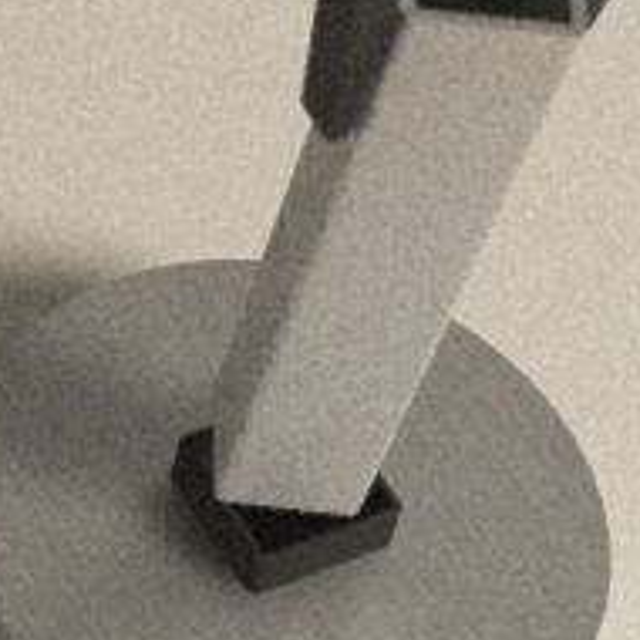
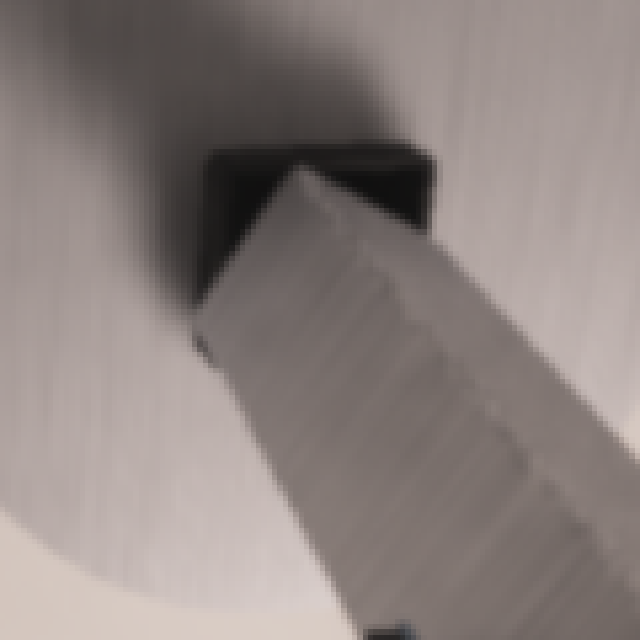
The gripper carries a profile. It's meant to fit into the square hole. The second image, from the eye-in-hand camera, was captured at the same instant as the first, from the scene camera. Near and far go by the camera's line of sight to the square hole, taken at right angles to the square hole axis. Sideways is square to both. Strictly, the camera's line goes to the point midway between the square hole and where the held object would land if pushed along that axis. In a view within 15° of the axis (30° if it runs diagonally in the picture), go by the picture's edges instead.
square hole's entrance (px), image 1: (290, 472)
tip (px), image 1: (285, 446)
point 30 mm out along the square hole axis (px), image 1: (330, 341)
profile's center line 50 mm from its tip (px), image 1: (372, 241)
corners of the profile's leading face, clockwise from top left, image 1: (214, 378), (355, 394), (359, 516), (214, 499)
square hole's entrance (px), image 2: (321, 266)
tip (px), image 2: (316, 286)
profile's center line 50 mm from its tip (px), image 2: (454, 480)
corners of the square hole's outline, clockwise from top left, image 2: (232, 174), (427, 165), (406, 354), (219, 362)
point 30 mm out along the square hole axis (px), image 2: (403, 335)
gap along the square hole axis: 8 mm
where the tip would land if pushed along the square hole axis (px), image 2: (297, 270)
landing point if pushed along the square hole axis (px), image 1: (275, 480)

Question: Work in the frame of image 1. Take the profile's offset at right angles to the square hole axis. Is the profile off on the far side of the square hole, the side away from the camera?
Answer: No

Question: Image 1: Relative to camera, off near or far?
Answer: Near

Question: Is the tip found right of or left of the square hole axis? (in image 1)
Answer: left

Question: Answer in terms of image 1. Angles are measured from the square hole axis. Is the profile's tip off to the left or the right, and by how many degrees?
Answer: The left, 3°

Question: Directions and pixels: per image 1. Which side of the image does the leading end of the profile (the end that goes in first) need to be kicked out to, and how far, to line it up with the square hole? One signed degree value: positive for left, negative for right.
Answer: -3°

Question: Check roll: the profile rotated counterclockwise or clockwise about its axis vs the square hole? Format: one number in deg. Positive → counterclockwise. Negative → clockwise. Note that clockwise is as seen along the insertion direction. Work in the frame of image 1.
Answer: -30

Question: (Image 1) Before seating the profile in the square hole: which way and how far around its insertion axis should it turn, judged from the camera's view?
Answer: counterclockwise 30°

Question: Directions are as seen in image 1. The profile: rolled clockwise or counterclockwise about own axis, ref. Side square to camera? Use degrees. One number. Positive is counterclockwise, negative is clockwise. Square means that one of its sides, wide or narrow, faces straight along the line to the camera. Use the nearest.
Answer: 19

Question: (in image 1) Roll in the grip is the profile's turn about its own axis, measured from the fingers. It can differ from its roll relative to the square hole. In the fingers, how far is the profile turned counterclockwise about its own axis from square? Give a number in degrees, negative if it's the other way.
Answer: -30

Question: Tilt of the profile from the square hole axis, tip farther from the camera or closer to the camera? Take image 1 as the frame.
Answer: farther

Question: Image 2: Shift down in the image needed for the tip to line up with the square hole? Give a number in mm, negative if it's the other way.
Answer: 0
